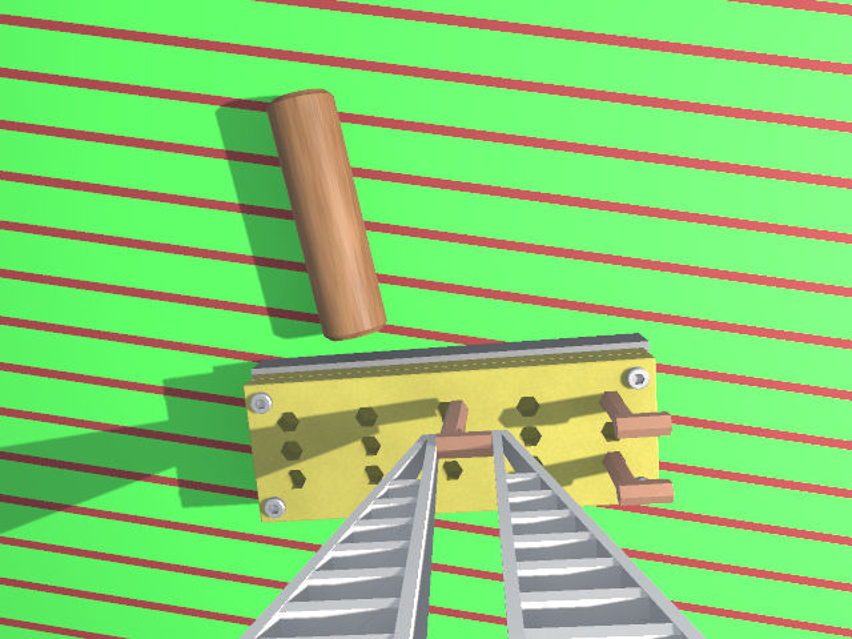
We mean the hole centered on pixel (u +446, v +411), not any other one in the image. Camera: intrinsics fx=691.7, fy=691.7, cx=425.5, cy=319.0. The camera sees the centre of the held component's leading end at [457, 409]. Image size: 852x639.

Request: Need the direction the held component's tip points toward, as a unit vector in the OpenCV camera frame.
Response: [0.11, -0.17, 0.98]

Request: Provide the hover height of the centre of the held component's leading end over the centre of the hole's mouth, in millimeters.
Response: 6 mm

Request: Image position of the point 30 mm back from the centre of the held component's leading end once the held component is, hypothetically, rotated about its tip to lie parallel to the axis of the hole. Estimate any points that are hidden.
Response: [455, 444]

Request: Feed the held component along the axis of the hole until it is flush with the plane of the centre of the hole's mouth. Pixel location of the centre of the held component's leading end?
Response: [458, 403]

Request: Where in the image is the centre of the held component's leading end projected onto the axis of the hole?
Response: [445, 418]

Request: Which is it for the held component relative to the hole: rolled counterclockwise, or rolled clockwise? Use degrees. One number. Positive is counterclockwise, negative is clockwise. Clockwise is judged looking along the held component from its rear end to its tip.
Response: 0

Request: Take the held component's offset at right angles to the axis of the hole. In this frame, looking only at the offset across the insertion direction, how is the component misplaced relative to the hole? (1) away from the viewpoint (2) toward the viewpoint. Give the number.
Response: 2

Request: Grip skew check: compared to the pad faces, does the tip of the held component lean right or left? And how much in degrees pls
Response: Right, 3°

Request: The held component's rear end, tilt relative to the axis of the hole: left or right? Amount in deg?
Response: Left, 2°

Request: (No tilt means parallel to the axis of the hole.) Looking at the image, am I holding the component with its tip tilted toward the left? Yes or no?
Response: No

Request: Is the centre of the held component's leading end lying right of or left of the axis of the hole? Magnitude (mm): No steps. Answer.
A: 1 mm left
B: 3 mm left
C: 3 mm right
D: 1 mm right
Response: C

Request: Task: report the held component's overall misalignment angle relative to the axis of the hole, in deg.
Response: 3°
